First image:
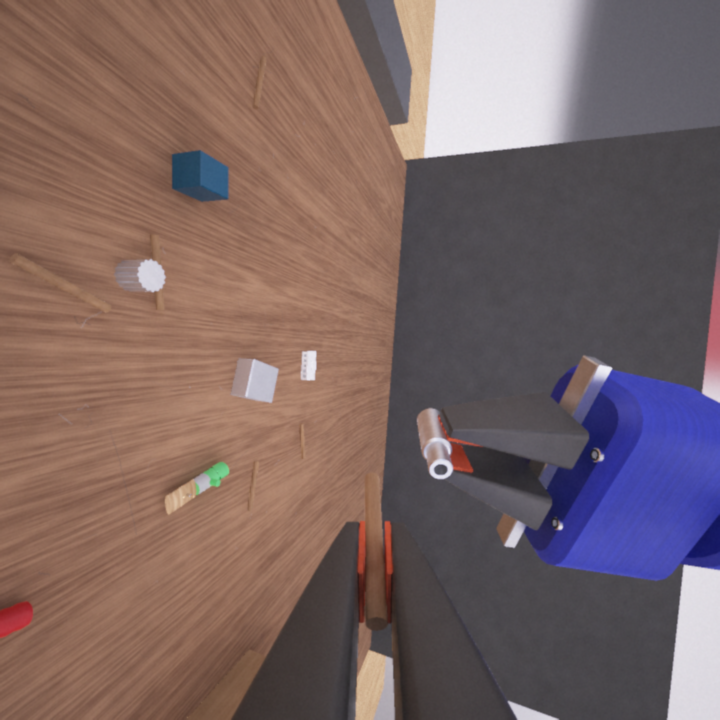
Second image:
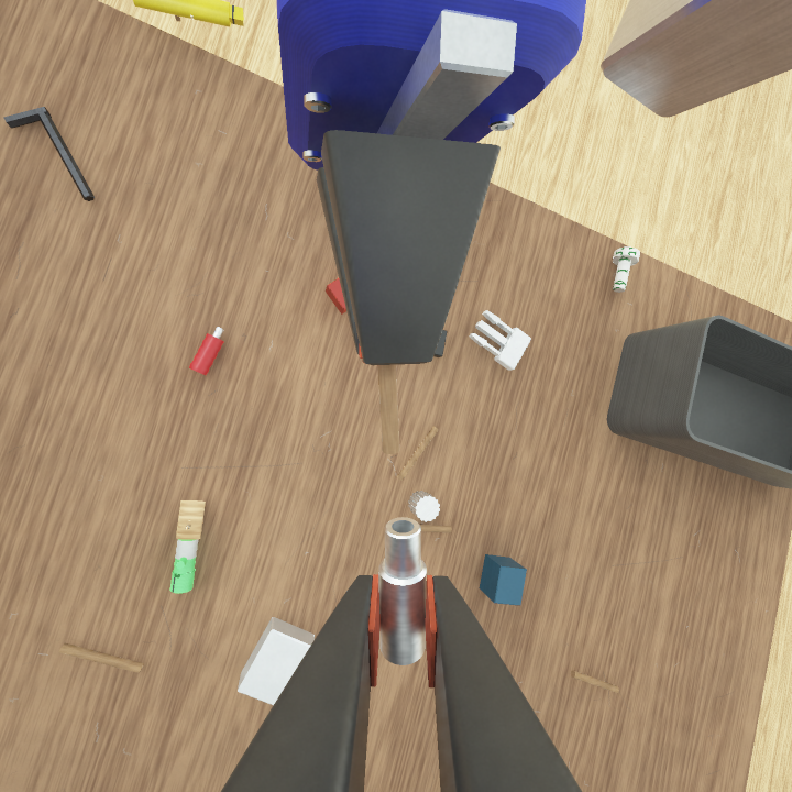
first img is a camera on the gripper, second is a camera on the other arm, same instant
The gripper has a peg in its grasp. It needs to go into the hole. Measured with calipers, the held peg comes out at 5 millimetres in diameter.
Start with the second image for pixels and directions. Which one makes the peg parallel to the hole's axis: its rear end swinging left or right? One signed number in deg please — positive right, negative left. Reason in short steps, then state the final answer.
Tip at [391, 450]
20 mm back along its center line: [387, 384]
If it were straight, that would be at [390, 383]
The difference has a component of 2.8 px left
At about 3.63 px/mm, that's 2.8 / 3.63 = 0.8 mm
Its rear end leans asin(0.8 / 20) = 2° that way, so its tip points right
So: 2
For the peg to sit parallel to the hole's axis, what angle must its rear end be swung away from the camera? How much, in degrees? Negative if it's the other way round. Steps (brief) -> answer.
Tip at [391, 450]
20 mm back along its center line: [387, 384]
If it were straight, that would be at [390, 383]
The difference has a component of 1.2 px toward the camera
At about 0.83 px/mm, that's 1.2 / 0.83 = 1.4 mm
Its rear end leans asin(1.4 / 20) = 4° that way, so its tip points away from the camera
So: 4
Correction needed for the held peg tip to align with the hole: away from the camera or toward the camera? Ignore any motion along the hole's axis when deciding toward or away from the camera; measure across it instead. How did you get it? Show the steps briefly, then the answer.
The second image: tip at [391, 450], hole at [402, 526]
The first image: tip at [371, 478], hole at [440, 469]
Let g be the gap along the axis, d the offset away from the second image's camera, and s the offset to the right in the second image
s ≈ -3.0 mm
In the second image it looks 20.9 mm out along the axis: 0.84 g + 0.55 d + 0.01 s = 20.9
In the first image it looks -23.3 mm across the axis (right is positive): -0.9 d + 0.45 s = -23.3
Solving: g = 8.9 mm, d = 24.4 mm
So: toward
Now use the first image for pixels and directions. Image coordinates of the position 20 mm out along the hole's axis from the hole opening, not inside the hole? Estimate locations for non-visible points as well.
[449, 511]
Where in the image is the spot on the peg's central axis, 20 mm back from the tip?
[373, 527]
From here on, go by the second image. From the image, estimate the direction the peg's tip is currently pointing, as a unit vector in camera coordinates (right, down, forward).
[0.04, 0.94, 0.33]
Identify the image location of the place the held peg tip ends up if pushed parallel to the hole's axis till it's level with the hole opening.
[391, 478]
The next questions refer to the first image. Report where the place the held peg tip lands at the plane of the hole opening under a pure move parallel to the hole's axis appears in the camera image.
[372, 461]
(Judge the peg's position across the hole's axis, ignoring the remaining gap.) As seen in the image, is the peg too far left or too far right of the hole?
Too far left
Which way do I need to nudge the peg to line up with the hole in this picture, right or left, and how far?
Right, 24.2 mm
